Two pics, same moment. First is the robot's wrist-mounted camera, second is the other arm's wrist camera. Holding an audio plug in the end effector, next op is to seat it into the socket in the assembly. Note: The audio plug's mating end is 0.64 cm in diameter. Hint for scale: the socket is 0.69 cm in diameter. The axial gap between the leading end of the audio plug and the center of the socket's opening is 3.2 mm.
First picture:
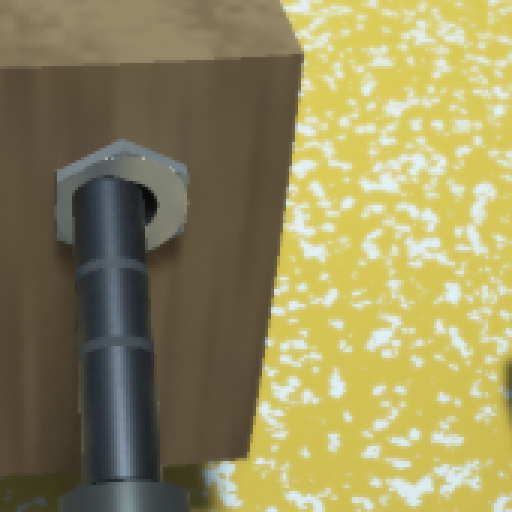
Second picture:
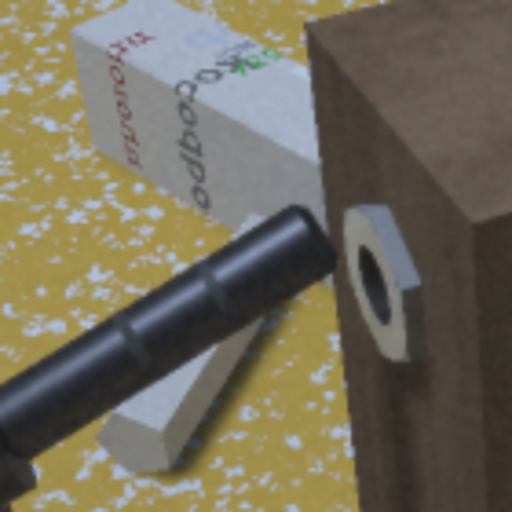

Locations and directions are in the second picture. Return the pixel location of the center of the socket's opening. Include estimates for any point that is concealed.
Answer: (374, 285)

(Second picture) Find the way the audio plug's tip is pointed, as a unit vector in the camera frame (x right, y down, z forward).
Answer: [0.85, -0.53, 0.04]

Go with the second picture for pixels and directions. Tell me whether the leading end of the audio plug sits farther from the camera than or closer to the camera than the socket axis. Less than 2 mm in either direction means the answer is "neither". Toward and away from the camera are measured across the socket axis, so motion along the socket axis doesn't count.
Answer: neither

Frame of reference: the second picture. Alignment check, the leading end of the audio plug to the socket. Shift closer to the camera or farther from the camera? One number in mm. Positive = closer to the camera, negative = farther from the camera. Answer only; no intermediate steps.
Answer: -1.5

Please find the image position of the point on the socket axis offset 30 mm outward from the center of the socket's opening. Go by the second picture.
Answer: (8, 396)

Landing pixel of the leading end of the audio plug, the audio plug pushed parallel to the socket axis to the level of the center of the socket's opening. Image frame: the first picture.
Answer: (103, 167)

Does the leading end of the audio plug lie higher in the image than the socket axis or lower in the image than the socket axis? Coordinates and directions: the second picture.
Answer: Higher

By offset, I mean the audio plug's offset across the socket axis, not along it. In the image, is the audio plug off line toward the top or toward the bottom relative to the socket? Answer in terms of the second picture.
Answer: Toward the top

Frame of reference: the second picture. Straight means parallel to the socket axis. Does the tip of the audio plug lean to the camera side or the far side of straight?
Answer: It leans to the camera side, by 14°.

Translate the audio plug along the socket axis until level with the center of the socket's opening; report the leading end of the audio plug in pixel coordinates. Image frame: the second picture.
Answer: (360, 220)

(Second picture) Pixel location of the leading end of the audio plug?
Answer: (323, 231)

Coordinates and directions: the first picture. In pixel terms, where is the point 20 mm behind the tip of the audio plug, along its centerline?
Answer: (118, 388)

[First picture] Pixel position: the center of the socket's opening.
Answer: (121, 208)

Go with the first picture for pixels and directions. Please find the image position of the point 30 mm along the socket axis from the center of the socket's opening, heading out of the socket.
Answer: (163, 444)

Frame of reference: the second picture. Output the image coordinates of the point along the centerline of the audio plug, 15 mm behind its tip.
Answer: (162, 331)

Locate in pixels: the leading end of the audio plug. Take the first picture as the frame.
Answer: (106, 187)

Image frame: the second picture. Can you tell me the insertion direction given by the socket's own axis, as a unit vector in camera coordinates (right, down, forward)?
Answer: [0.91, -0.29, 0.30]

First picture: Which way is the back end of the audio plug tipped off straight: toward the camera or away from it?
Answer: The back end is tipped away from the camera.

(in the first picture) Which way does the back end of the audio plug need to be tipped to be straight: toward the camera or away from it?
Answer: The back end needs to be tipped toward the camera.

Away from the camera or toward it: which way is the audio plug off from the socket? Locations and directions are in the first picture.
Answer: toward

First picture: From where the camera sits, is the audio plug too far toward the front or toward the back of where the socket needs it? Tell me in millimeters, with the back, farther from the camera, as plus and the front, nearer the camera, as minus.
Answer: -5.4 mm
